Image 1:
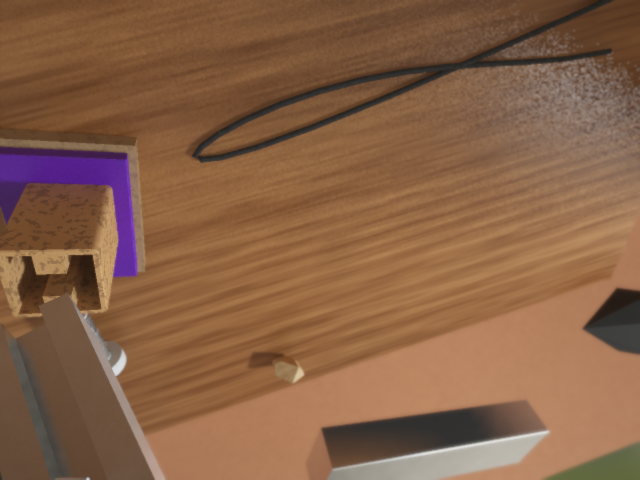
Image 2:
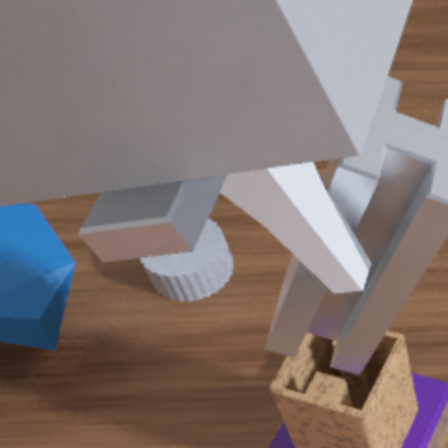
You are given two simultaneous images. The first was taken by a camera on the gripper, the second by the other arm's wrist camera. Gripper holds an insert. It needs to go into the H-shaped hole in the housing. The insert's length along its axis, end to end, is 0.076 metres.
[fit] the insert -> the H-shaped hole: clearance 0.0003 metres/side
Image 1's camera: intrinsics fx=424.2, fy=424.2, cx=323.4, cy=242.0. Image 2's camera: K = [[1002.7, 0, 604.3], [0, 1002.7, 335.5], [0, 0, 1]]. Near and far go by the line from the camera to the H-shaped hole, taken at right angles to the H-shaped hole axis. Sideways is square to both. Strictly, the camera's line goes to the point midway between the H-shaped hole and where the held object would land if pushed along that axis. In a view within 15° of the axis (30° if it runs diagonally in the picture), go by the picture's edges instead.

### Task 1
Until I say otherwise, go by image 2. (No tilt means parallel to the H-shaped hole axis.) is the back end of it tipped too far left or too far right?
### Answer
right
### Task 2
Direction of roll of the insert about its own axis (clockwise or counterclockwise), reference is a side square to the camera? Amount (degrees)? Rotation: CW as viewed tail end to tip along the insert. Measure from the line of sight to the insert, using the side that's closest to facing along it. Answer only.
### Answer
Counterclockwise, 10°
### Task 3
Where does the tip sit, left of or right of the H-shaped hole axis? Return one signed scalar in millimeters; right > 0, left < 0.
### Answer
-1
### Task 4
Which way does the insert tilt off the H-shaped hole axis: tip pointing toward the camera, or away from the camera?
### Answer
Away
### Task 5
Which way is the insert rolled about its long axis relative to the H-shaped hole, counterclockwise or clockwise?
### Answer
Counterclockwise
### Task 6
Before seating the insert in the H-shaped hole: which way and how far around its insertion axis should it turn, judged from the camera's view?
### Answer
clockwise 13°
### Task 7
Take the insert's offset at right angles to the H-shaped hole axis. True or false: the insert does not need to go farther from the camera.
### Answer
False
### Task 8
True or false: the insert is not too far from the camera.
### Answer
True
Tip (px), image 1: x=39, y=337
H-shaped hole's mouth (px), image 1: x=54, y=285
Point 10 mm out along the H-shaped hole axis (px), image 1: x=46, y=310
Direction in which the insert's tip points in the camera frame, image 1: [-0.62, -0.57, 0.54]
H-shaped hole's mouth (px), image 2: x=338, y=361
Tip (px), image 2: x=322, y=321
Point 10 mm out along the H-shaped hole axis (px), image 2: x=331, y=338
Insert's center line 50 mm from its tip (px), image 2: x=376, y=213
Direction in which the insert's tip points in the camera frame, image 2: [-0.43, 0.40, 0.81]
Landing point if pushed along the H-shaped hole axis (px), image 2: x=335, y=364
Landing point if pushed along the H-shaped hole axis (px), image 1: x=54, y=287
